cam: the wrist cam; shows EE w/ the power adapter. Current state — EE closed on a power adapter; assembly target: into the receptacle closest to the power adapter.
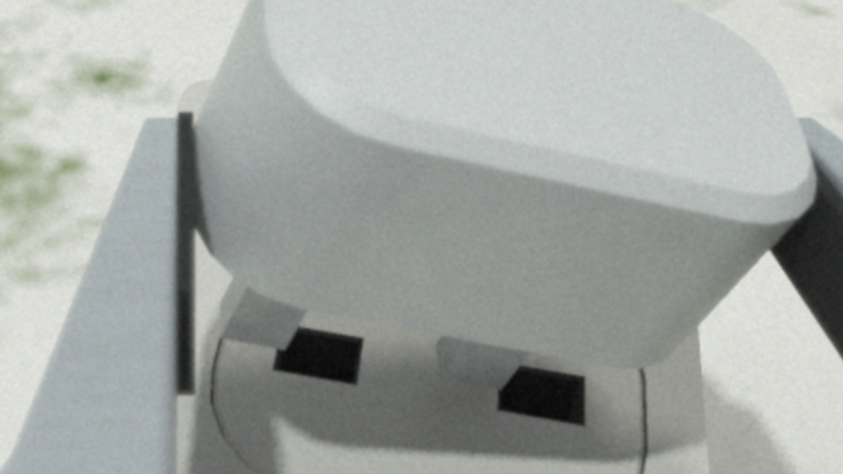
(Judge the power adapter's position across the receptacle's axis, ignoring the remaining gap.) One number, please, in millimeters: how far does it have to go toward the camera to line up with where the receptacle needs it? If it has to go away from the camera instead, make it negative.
-3.3 mm
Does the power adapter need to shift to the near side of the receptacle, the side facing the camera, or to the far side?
far
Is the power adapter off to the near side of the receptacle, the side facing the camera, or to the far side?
near
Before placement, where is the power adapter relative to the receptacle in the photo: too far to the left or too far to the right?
It's too far to the left.
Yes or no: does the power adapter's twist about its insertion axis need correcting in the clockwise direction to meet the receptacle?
Yes
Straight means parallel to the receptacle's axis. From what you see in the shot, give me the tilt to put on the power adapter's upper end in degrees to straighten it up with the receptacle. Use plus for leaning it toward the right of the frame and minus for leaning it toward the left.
-16°
